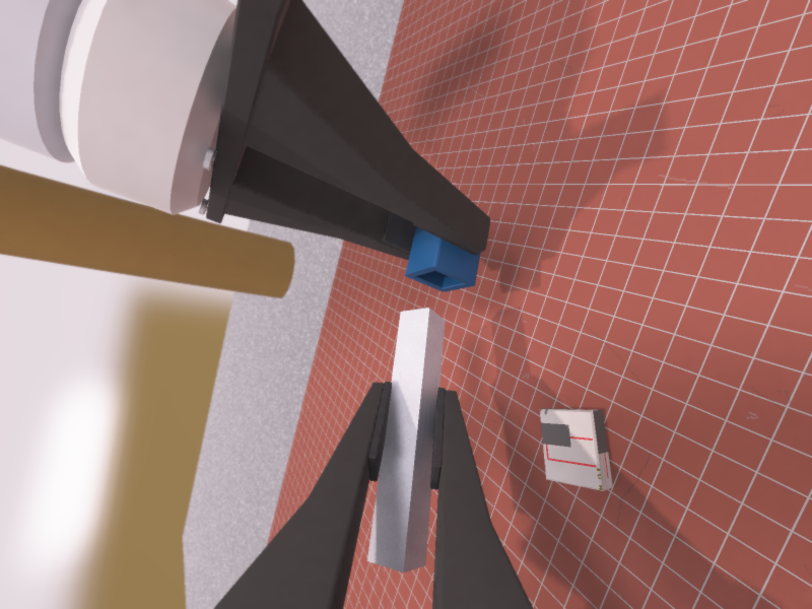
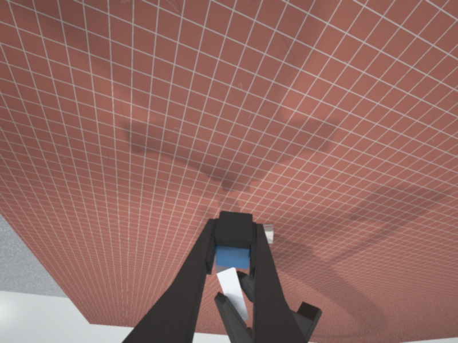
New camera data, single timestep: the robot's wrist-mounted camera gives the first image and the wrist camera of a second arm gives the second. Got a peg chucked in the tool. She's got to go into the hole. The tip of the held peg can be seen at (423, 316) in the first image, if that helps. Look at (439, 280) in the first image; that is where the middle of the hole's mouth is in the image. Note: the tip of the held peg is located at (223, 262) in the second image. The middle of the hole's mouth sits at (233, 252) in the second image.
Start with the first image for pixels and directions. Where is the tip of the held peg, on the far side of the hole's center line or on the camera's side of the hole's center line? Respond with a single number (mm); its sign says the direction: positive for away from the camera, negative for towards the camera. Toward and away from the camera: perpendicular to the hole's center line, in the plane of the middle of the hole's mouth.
6
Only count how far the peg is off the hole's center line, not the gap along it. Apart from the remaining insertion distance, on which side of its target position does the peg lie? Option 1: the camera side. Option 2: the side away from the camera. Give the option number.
2
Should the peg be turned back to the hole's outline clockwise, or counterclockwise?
counterclockwise
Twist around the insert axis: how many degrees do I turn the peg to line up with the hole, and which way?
24°, counterclockwise
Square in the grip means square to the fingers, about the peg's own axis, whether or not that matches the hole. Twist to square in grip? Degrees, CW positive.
+30°
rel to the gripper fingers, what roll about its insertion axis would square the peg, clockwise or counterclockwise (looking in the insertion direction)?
clockwise
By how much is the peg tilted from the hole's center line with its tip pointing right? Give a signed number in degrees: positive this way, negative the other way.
-6
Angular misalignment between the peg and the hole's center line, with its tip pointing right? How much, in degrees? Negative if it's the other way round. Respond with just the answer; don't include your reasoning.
-6
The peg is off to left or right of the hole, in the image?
Left
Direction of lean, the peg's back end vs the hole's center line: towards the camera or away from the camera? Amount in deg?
Towards, 9 degrees
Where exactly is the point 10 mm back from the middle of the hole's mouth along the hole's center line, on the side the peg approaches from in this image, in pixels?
(433, 305)
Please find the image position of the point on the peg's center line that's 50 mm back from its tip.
(408, 454)
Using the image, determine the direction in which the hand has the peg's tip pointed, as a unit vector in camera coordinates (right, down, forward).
[0.12, -0.91, 0.40]
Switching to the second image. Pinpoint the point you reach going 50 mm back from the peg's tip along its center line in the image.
(234, 297)
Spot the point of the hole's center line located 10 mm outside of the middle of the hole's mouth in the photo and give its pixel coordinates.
(233, 261)
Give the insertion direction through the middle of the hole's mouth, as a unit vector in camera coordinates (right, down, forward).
[0.01, -0.82, -0.57]
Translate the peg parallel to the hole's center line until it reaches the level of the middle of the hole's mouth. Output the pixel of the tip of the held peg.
(223, 250)
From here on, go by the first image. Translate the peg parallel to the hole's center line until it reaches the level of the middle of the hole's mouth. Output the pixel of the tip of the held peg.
(430, 283)
